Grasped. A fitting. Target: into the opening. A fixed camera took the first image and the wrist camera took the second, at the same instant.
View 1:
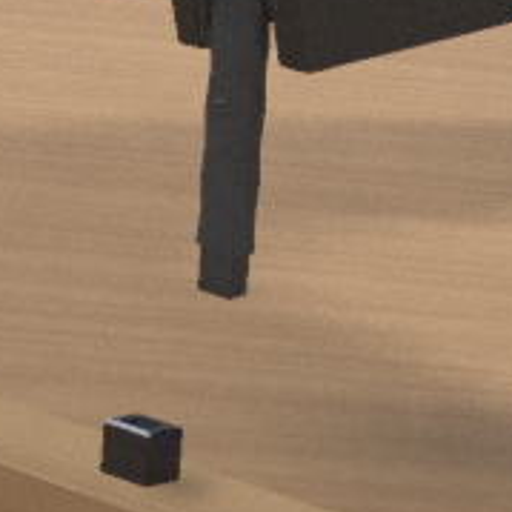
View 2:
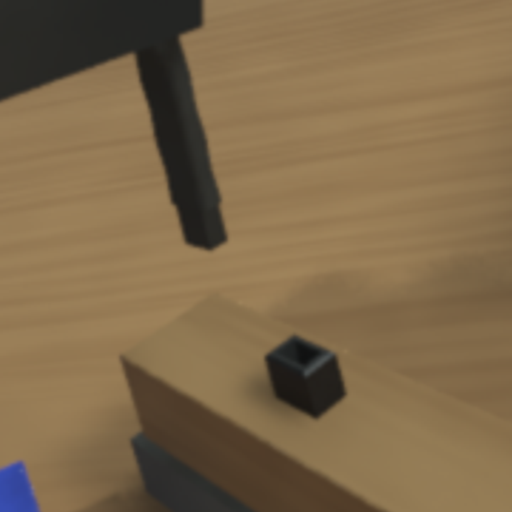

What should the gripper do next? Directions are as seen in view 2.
Swing the fitting's top 4 degrees toward the camera, pivoting on its bottom. Twist it 3 degrees clockwise, as seen from its top. Move the fitting 8.0 mm right and 2.6 mm toward the camera. Then guide it straight in.
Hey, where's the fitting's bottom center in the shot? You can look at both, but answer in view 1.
(222, 292)
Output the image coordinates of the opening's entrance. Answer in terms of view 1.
(143, 422)
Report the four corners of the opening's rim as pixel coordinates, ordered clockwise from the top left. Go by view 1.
(118, 419), (138, 415), (169, 425), (149, 430)
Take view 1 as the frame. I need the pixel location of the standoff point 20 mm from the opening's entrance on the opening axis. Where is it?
(156, 267)
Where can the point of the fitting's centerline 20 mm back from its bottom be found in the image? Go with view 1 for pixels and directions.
(233, 137)
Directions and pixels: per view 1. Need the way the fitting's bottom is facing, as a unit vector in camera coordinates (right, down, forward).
[-0.09, 0.96, 0.27]
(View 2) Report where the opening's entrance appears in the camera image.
(298, 352)
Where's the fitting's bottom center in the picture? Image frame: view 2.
(206, 243)
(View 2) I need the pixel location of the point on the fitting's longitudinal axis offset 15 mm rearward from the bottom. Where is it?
(180, 138)
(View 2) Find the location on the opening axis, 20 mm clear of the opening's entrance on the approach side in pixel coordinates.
(263, 220)
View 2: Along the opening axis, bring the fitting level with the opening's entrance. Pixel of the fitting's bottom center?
(239, 356)
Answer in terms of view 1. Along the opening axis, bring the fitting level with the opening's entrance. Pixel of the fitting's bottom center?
(210, 429)
